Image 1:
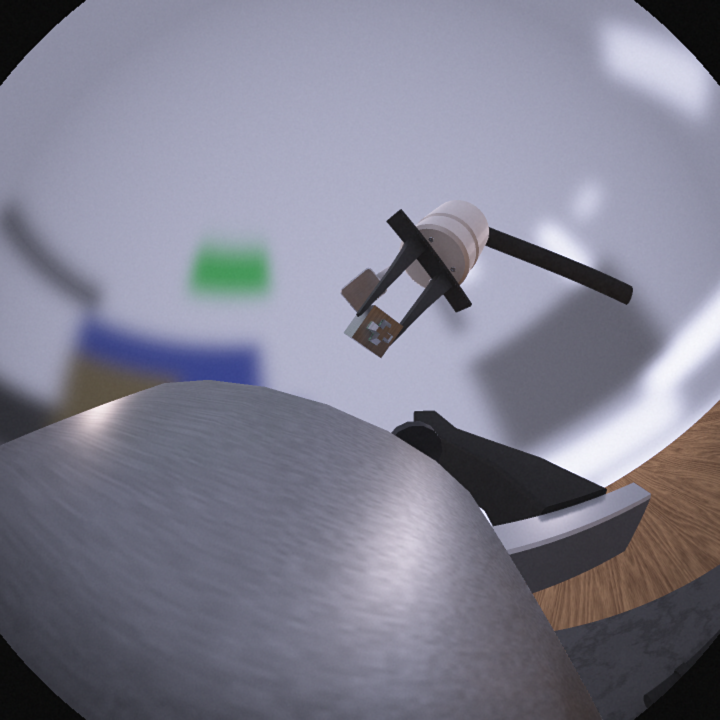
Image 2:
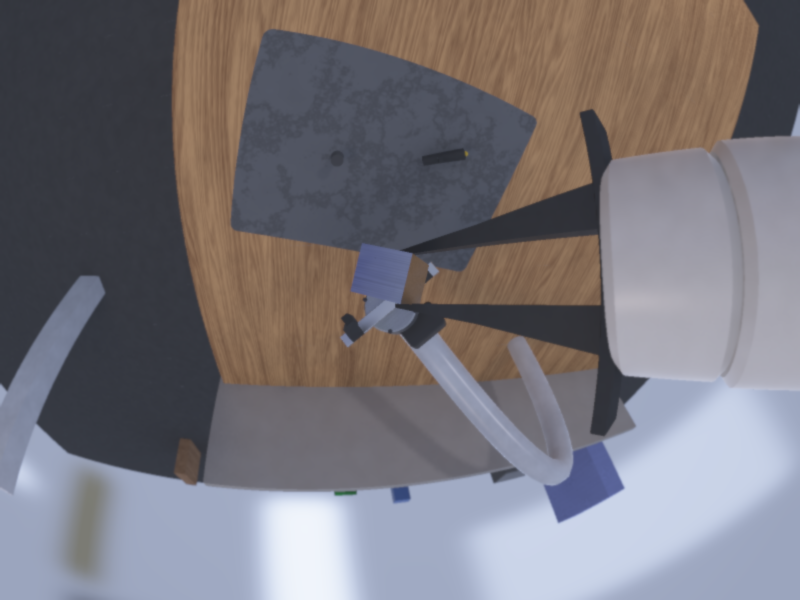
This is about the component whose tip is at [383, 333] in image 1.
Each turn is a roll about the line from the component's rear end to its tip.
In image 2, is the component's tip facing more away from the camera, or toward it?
away
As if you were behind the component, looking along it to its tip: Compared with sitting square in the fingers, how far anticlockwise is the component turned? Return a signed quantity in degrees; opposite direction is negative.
-14
